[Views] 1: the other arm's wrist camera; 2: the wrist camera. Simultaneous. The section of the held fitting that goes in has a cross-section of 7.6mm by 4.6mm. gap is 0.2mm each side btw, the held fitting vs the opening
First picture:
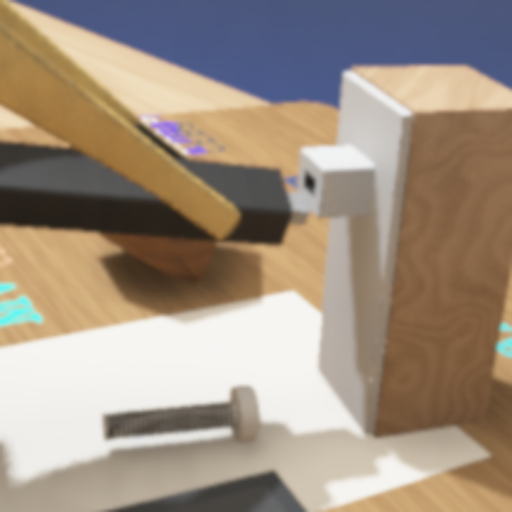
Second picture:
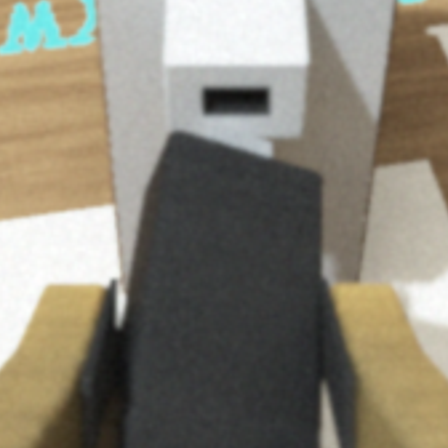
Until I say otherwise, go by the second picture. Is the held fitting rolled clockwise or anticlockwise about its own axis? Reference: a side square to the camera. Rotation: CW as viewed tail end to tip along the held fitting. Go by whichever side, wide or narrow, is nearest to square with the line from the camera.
clockwise

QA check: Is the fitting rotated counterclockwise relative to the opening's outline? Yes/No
No

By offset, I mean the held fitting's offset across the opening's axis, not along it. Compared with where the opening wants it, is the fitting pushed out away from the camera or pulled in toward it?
Pushed out

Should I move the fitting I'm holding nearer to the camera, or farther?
I should move it nearer.

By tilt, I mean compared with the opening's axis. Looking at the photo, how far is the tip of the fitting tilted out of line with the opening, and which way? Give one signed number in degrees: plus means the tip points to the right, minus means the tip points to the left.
5°

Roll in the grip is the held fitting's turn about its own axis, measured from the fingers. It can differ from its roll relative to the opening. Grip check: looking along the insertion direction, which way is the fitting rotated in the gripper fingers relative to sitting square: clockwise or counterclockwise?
Clockwise

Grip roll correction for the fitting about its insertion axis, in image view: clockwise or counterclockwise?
counterclockwise

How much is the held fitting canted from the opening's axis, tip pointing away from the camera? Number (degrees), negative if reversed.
+7

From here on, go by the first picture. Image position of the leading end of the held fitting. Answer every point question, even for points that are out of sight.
(305, 209)

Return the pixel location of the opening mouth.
(309, 183)

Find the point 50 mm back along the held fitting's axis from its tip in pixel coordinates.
(110, 192)

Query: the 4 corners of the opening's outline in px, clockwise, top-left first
(304, 168), (316, 179), (314, 198), (303, 186)

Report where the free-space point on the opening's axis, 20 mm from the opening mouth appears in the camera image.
(234, 187)

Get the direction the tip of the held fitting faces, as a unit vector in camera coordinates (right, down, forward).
[0.93, 0.05, 0.36]

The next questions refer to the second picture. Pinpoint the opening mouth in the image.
(236, 101)

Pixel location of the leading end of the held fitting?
(236, 145)

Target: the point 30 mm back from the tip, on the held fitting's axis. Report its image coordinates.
(215, 362)

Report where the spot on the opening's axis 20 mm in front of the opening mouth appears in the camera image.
(238, 249)

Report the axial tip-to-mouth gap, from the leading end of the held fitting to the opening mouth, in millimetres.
1 mm

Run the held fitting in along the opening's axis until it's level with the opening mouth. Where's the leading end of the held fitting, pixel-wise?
(236, 140)

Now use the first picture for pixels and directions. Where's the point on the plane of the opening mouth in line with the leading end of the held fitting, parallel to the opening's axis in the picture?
(307, 209)

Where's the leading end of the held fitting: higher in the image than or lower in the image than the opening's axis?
lower

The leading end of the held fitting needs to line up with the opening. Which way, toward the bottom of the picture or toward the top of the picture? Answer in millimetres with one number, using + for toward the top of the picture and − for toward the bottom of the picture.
+7
